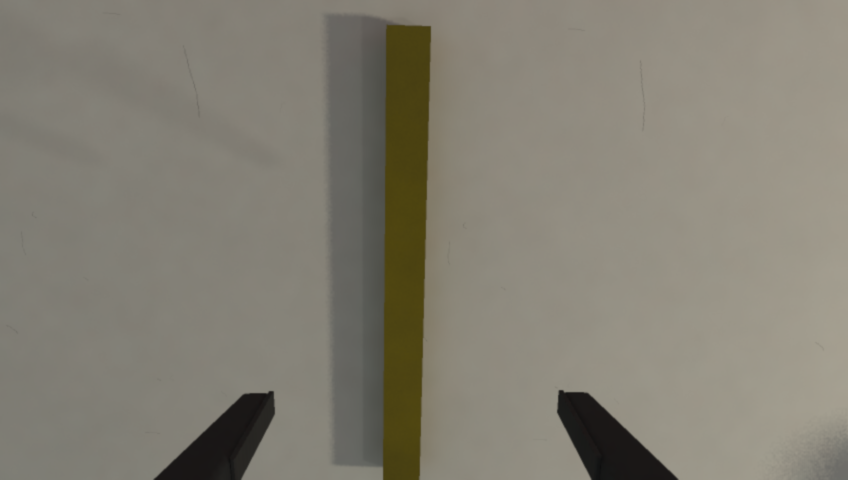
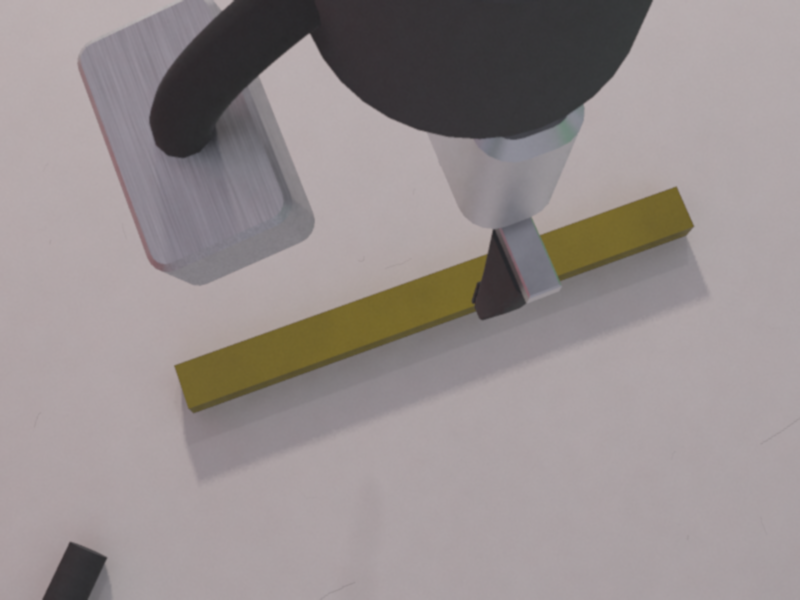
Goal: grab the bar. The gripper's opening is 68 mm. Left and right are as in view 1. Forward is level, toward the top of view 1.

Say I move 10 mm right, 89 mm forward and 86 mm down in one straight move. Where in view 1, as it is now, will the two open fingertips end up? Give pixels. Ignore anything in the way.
(353, 64) and (532, 65)

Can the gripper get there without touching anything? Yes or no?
Yes

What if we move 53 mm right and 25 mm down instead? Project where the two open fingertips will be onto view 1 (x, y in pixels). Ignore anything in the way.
(481, 355) and (712, 354)

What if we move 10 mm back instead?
(277, 439) and (555, 438)
